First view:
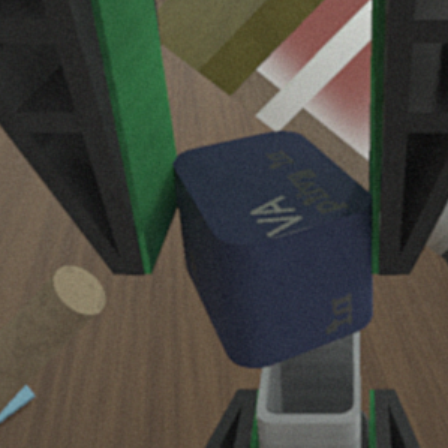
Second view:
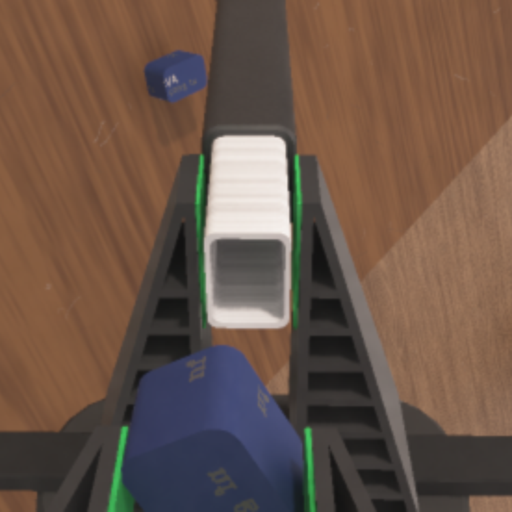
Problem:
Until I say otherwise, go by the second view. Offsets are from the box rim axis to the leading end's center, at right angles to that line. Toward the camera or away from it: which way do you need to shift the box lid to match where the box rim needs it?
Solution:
Toward

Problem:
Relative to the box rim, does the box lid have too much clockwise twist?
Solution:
No.

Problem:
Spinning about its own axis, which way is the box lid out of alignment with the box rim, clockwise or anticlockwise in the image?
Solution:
It's out anticlockwise.

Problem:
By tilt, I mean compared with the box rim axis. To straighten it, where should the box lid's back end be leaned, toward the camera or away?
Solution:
It should be leaned away from the camera.

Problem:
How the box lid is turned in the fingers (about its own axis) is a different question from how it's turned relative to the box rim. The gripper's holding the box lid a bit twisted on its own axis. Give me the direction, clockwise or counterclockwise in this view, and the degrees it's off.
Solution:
Counterclockwise, 28°

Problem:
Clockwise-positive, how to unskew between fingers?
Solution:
+28°

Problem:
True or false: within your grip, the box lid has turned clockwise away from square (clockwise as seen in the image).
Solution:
False

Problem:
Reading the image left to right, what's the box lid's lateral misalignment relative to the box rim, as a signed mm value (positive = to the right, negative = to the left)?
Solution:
-3.1 mm

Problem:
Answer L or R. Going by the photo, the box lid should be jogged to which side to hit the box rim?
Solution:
R
